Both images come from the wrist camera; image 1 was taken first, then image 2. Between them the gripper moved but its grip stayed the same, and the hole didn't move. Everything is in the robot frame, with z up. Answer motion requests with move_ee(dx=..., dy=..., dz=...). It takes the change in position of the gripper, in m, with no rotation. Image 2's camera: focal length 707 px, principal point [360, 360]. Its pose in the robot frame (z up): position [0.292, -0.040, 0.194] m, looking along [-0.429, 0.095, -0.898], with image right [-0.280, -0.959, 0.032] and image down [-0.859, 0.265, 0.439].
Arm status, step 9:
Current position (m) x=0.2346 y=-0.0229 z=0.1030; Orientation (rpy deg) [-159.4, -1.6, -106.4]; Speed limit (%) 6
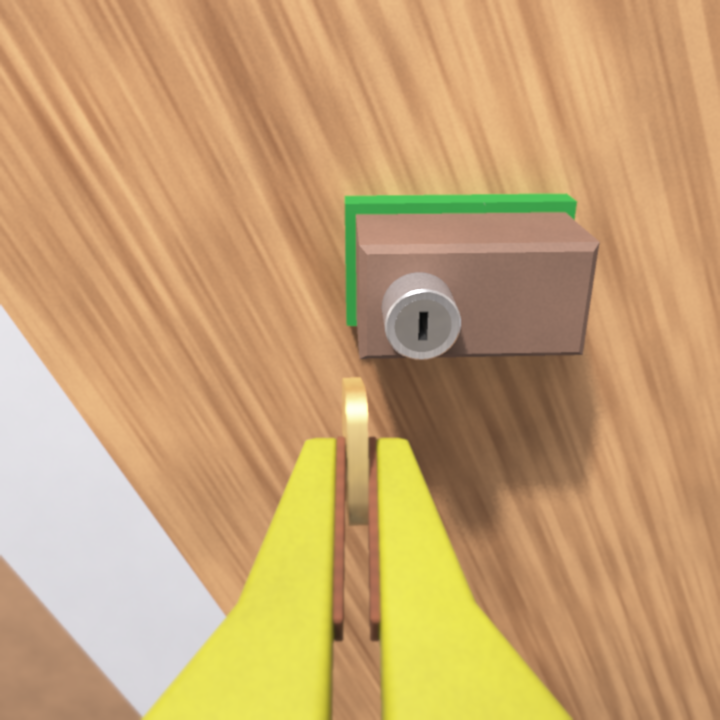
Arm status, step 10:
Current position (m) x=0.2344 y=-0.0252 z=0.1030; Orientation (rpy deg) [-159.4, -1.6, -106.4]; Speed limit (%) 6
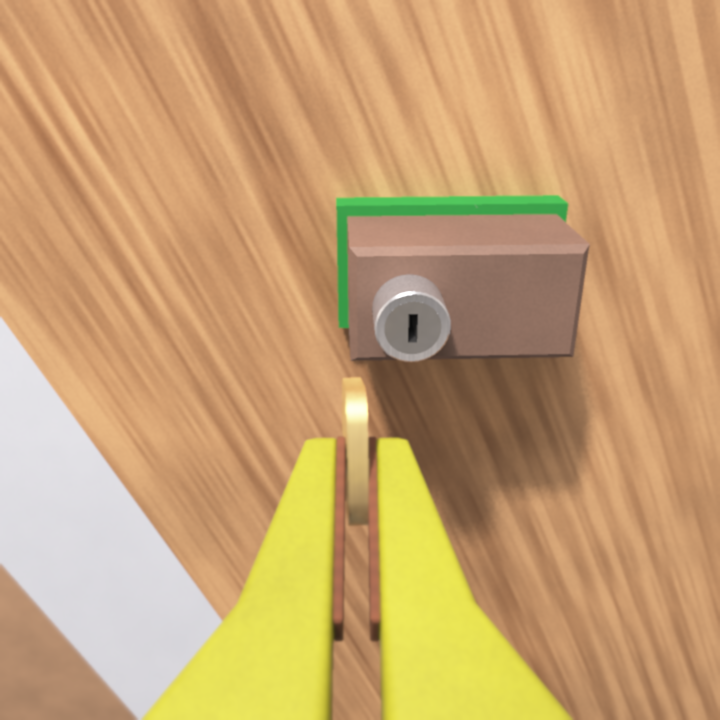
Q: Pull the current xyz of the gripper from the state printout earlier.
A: x=0.2344 y=-0.0252 z=0.1030
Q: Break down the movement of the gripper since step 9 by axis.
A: x=-0.0002 y=-0.0023 z=0.0000
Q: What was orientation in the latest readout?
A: [-159.4, -1.6, -106.4]
